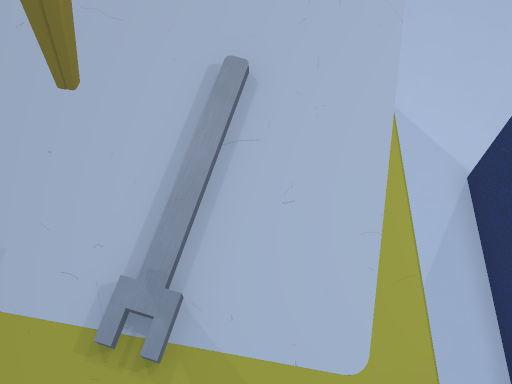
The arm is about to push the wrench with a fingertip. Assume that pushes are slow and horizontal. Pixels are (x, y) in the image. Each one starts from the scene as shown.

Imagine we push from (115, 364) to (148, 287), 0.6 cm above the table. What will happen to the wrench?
It slides along with almost no turn.

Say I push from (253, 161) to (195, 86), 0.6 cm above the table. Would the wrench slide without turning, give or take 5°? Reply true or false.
false

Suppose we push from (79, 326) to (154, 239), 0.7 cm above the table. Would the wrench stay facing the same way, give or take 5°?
Yes
